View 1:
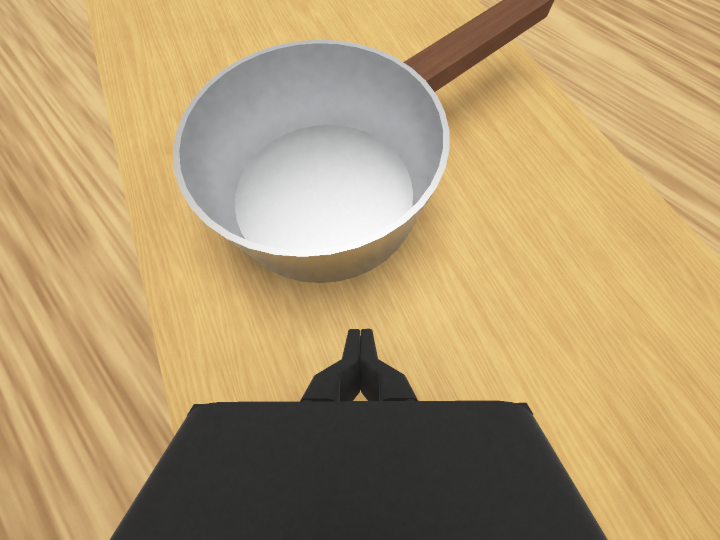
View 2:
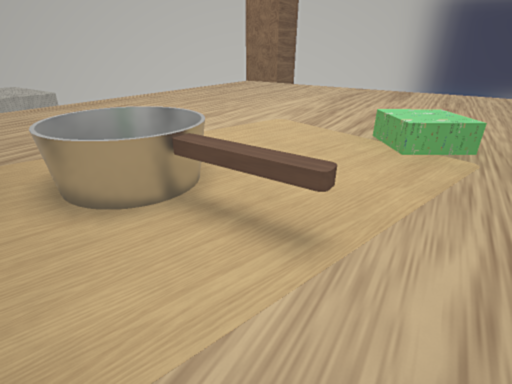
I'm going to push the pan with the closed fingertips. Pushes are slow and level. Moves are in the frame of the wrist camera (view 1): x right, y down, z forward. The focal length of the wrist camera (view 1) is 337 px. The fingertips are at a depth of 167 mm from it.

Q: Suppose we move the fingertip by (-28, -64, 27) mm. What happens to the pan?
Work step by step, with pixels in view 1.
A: The push goes from (360, 345) to (311, 223).
In view 1, it goes mostly up.
The center of mass is at (330, 169). Projected to the push's height, it's at (327, 150).
The push's line passes left of the center of mass.
Pushing up, left of the center of mass, turns it clockwise.
Answer: It slides, and turns clockwise by about 10° (seen from above).

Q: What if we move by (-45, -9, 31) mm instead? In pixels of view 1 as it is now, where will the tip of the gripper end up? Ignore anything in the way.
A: (284, 318)
